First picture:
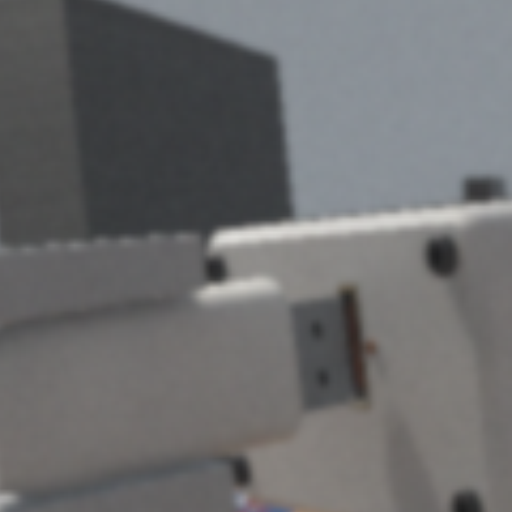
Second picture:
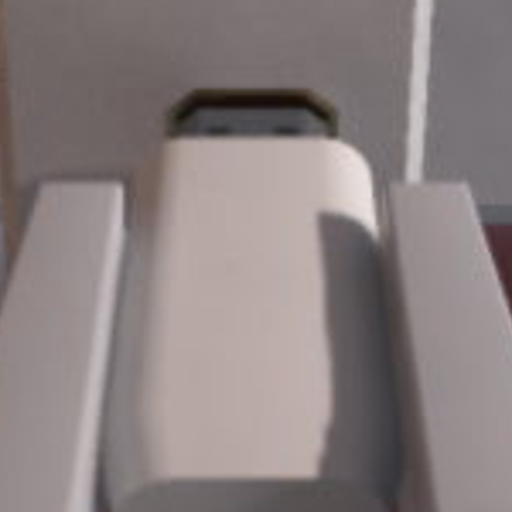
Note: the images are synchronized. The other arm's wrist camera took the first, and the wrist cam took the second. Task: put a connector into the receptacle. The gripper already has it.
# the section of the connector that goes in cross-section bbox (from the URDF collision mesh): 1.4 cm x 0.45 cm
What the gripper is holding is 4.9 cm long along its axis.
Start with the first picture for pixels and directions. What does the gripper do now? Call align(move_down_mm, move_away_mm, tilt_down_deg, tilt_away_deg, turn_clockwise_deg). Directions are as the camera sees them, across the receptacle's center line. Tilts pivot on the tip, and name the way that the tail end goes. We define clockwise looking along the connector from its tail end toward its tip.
align(0.0, -0.1, -1, 0, 0)
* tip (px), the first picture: [339, 348]
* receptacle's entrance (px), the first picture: [350, 346]
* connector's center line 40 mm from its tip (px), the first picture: [52, 403]
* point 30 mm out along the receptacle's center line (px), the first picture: [141, 383]
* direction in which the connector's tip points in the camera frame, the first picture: [0.80, -0.23, 0.56]
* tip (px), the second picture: [252, 128]
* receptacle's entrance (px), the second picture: [252, 120]
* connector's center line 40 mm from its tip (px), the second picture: [252, 425]
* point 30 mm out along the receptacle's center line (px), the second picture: [257, 322]
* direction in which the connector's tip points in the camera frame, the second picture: [0.00, -0.39, 0.92]
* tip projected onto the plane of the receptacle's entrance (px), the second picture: [252, 119]
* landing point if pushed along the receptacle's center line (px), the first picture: [349, 346]

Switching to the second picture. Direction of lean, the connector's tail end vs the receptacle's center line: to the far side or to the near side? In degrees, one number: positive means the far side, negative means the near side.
0
